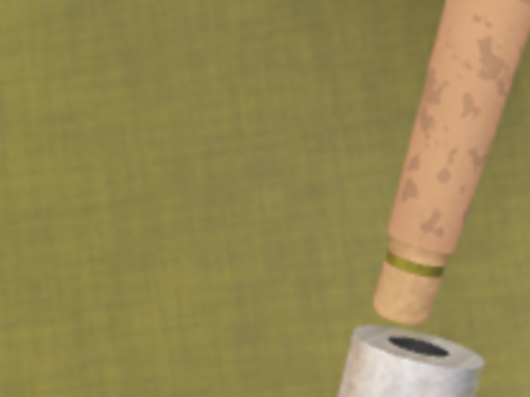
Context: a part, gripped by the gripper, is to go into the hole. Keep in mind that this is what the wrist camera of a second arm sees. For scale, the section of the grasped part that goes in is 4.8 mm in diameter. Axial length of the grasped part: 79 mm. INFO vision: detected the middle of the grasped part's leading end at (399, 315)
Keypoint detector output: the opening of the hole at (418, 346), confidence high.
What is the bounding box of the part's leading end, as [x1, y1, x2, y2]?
[374, 306, 423, 325]
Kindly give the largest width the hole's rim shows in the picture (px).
63
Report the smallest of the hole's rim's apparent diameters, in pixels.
14
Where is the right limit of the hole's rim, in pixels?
(449, 354)
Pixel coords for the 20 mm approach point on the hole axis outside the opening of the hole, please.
(479, 105)
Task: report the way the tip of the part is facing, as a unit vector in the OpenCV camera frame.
[-0.28, 0.94, 0.21]
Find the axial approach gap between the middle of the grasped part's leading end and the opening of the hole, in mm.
1.8
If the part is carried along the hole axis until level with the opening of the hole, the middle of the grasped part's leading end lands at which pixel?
(394, 336)
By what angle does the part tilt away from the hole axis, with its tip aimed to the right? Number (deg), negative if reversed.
-3
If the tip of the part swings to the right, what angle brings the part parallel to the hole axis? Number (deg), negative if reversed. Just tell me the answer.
3
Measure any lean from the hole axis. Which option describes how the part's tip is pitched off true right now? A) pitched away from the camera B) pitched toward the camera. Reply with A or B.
A
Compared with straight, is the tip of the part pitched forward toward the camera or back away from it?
The tip is pitched back away from the camera.
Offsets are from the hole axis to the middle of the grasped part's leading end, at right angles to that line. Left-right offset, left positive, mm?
2.2 mm
